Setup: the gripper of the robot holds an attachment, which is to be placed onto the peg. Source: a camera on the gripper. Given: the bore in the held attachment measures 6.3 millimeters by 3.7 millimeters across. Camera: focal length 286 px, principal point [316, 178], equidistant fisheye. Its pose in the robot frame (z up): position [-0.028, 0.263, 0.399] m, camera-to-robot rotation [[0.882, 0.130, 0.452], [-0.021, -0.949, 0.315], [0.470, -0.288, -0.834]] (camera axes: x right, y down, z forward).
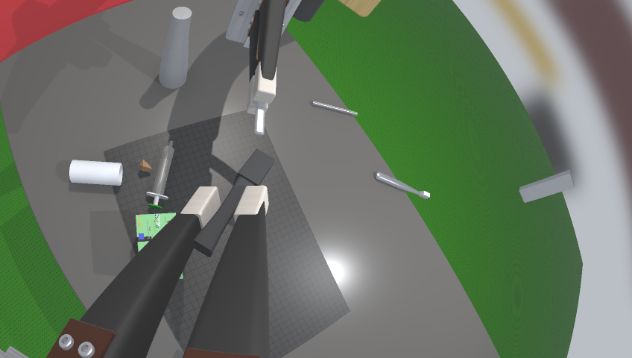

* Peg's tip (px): [259, 134]
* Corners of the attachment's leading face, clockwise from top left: [257, 147], [275, 159], [269, 170], [251, 159]
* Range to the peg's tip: 16.3 cm

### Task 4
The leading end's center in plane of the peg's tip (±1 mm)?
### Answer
No
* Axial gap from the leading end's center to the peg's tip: 14.4 mm
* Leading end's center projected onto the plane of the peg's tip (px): [264, 136]

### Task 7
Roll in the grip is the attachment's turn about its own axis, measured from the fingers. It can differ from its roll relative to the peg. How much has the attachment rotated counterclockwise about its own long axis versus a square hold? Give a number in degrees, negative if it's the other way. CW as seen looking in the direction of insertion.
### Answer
-28.7

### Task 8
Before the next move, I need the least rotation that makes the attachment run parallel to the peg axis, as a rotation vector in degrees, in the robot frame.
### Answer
[15, 2, 30]

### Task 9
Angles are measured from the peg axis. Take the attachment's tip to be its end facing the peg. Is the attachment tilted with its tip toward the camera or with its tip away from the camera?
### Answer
It's tilted 25.0° with its tip away from the camera.

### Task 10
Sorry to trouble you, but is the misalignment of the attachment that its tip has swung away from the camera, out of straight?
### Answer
Yes

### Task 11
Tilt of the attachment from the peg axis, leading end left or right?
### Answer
Right

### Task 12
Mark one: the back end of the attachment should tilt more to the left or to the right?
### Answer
right

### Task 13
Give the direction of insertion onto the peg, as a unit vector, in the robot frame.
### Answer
[0.00, 1.00, -0.08]

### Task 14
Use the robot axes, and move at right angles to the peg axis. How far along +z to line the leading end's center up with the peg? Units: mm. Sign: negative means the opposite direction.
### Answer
1.3

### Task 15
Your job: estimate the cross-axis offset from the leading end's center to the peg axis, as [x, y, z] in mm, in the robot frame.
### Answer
[-3.4, 0.1, 1.3]
